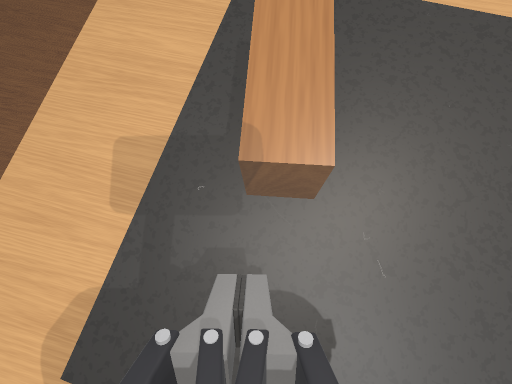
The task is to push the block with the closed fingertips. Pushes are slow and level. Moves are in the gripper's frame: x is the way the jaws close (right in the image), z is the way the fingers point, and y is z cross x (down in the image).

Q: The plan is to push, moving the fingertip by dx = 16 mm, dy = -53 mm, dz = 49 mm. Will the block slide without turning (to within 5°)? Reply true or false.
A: true

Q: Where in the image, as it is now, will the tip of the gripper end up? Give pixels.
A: [277, 141]

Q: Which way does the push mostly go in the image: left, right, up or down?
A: up

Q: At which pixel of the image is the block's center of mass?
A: [286, 104]
